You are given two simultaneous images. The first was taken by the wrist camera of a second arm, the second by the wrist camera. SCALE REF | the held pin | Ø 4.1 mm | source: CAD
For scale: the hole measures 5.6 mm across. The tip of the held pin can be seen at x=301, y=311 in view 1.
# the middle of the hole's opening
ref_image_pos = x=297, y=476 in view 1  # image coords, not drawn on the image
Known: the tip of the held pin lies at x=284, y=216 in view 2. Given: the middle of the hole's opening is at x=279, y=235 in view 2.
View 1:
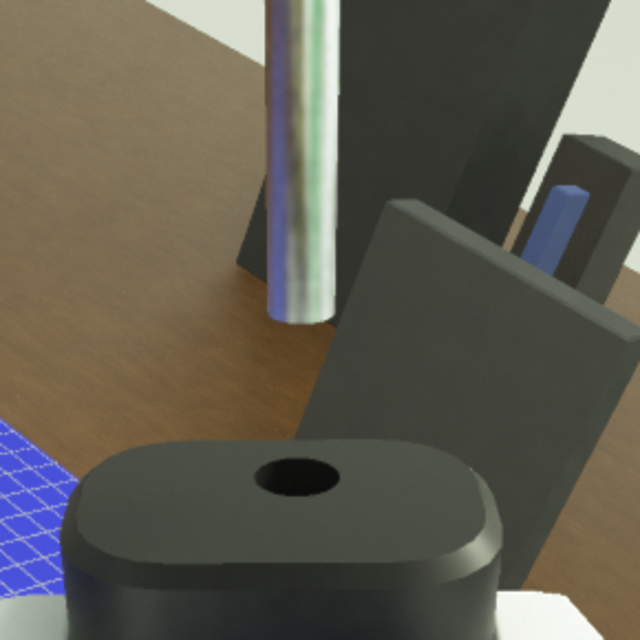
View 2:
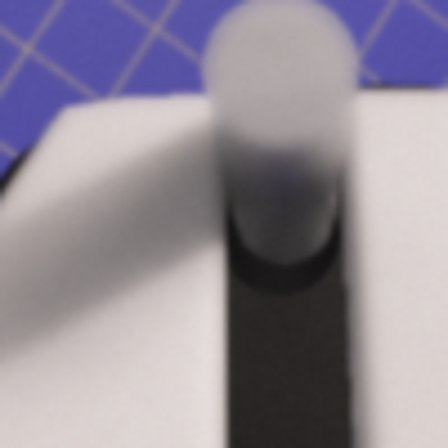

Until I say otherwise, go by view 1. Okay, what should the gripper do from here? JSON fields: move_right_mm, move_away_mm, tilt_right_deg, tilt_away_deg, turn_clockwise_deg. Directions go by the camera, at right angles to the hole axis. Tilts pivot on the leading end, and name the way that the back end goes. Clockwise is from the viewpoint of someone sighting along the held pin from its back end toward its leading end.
{"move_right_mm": -0.2, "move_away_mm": 0.1, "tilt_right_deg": 0, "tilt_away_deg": 0, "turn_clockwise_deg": 0}
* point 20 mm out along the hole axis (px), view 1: x=297, y=165
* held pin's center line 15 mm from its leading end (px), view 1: x=301, y=50
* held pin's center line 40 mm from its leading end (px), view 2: x=281, y=92
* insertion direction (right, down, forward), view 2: [0.01, 0.11, 0.99]
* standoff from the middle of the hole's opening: 11.3 mm
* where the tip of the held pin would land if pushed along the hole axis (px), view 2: x=285, y=236
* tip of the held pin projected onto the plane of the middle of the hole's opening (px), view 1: x=300, y=477
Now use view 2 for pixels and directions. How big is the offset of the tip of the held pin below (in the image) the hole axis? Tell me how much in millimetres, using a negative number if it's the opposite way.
0.0
